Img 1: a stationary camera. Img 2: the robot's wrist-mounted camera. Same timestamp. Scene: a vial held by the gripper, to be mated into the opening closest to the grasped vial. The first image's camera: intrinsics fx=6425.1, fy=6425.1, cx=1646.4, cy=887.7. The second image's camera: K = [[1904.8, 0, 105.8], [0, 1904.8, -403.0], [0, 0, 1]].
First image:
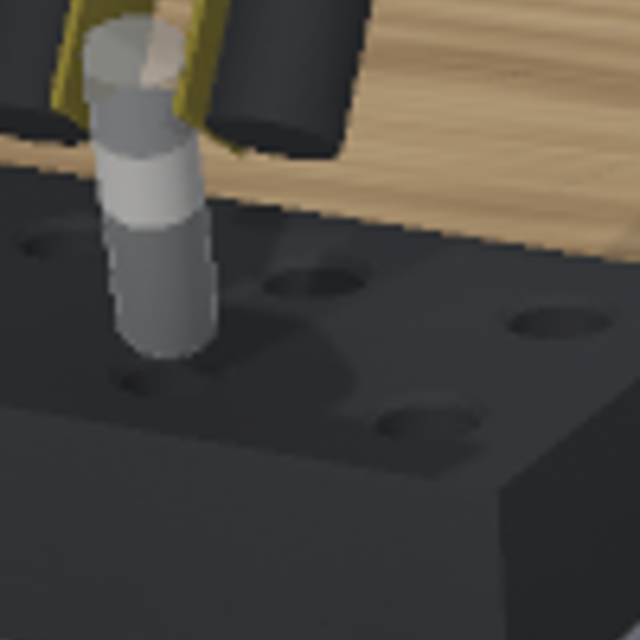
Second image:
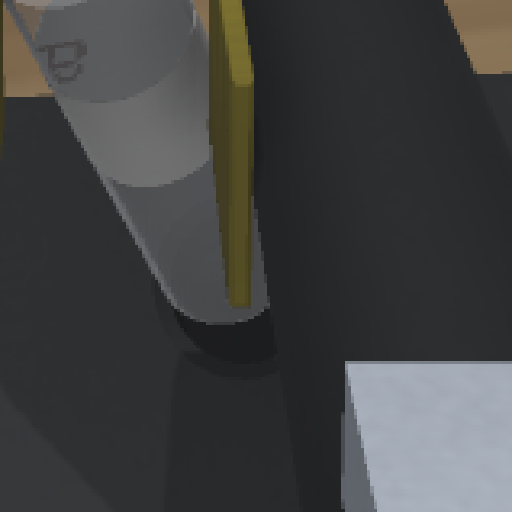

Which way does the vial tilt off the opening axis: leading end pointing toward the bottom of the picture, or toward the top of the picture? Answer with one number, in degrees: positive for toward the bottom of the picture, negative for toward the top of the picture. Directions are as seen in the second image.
21
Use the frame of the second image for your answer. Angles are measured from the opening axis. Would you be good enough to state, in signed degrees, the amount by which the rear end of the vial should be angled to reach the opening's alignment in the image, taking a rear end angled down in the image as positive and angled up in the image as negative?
+21°
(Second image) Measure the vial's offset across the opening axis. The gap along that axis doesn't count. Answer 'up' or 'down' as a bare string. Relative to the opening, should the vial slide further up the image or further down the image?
down
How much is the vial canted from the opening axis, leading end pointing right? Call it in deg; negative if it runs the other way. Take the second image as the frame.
11
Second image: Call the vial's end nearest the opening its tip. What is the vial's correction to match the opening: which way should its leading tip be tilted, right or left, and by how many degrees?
Left, 11 degrees
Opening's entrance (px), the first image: (172, 372)
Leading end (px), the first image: (169, 326)
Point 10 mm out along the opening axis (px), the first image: (165, 282)
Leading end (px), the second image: (229, 262)
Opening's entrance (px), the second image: (241, 284)
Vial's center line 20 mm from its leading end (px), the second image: (153, 109)
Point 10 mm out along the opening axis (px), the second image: (235, 266)
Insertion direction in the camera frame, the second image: [0.10, 0.44, 0.89]
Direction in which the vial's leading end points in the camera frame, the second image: [0.29, 0.72, 0.64]
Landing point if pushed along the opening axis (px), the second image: (232, 272)
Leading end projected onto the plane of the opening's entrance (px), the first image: (173, 376)
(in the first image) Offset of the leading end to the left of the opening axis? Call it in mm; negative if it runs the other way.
-0.1
